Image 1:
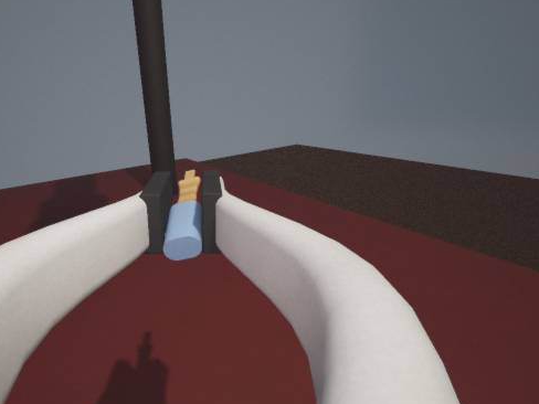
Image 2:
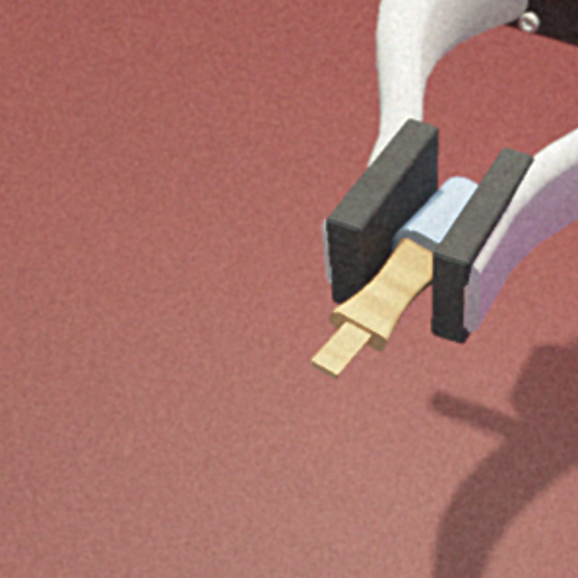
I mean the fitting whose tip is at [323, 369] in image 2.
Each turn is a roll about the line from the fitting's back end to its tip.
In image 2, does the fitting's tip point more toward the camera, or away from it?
Toward
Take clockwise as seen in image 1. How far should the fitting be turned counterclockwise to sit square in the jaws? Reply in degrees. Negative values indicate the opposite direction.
-14
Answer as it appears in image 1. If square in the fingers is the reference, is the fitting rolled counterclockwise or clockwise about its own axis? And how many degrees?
14° counterclockwise
